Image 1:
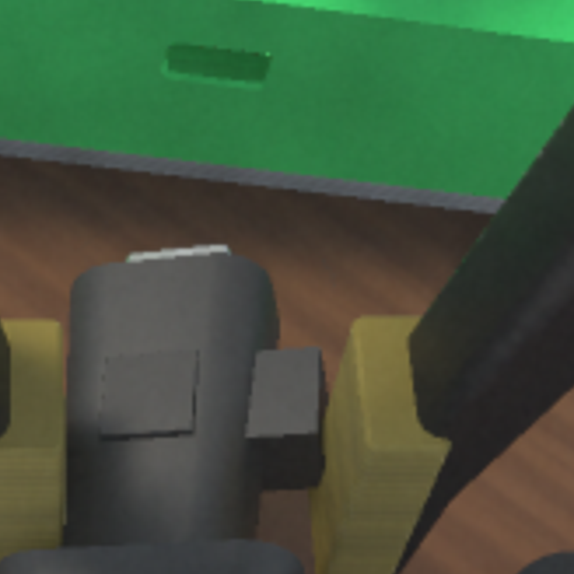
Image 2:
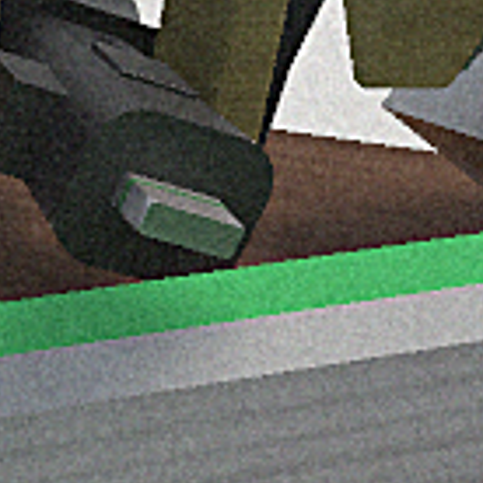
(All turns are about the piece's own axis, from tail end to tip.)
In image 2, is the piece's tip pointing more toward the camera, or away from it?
toward

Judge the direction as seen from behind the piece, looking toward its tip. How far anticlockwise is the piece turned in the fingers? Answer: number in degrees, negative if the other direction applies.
16
